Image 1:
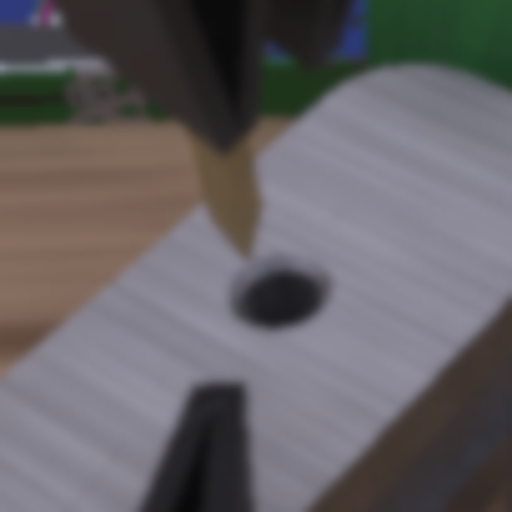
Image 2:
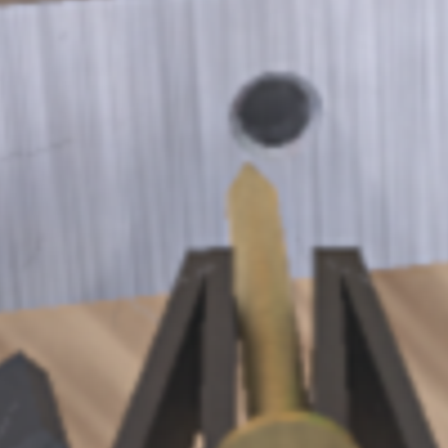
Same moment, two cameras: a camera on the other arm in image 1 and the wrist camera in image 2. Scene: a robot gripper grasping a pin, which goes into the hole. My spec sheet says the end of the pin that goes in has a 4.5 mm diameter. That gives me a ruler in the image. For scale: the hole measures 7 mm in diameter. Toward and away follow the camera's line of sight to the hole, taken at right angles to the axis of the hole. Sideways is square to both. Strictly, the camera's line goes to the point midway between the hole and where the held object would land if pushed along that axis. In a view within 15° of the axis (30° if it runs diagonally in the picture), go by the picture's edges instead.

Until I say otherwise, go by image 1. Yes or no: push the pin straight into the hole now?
No. Swing the pin's rear end 7° farther from the camera, pivoting on its tip. Move the pin 2.1 mm right and 3.6 mm farther from the camera. Then guide it straight in.
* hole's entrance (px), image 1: (280, 290)
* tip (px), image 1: (247, 258)
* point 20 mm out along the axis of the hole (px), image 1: (245, 114)
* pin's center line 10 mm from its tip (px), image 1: (228, 179)
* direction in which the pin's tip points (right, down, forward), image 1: [0.07, 0.65, 0.76]
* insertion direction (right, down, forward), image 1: [0.08, 0.74, 0.67]
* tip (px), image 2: (247, 164)
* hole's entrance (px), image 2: (276, 116)
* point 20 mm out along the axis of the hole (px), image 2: (313, 195)
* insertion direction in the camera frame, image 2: [-0.17, -0.29, 0.94]
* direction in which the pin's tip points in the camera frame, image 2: [-0.09, -0.37, 0.92]
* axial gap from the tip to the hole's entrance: 8.0 mm
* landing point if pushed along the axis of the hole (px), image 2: (235, 133)
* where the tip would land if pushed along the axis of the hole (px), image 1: (261, 325)
